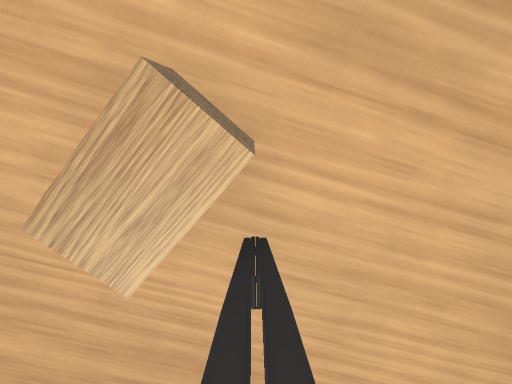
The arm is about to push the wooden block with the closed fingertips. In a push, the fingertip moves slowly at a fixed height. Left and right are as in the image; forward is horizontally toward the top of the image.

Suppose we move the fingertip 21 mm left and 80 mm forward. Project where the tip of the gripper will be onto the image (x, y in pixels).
[213, 107]

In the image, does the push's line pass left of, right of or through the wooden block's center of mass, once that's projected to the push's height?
Right of it

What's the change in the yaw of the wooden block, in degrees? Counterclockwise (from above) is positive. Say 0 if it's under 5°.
35

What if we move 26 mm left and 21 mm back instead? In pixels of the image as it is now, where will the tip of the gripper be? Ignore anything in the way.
[212, 281]
